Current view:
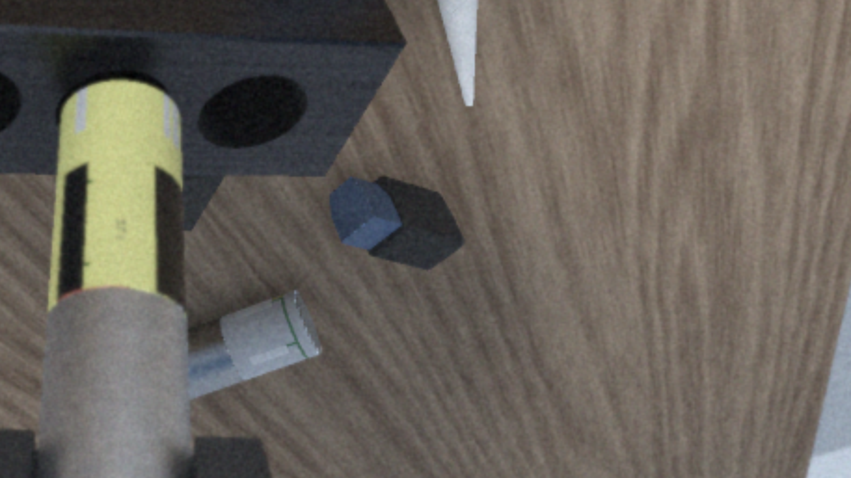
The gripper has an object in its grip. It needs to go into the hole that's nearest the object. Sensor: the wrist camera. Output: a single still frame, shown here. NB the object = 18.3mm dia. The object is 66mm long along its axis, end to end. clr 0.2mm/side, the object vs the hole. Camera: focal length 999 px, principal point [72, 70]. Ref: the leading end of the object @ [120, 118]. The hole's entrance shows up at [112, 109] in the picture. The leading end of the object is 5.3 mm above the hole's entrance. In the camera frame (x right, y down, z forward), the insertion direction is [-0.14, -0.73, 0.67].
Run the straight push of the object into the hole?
Not yet. Tilt the object's back end 11° to the right and 2° further from the camera, pivoting on its leading end. Move the object 0.9 mm to the left and 3.9 mm further from the camera. Then slide it straight in.
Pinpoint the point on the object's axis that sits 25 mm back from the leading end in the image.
[117, 257]
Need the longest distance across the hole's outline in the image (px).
116
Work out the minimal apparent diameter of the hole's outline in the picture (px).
73
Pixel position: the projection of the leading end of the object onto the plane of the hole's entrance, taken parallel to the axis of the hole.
[114, 93]
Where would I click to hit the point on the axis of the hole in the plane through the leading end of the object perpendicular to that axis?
[118, 135]
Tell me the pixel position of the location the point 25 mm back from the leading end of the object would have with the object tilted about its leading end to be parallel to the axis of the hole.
[152, 256]
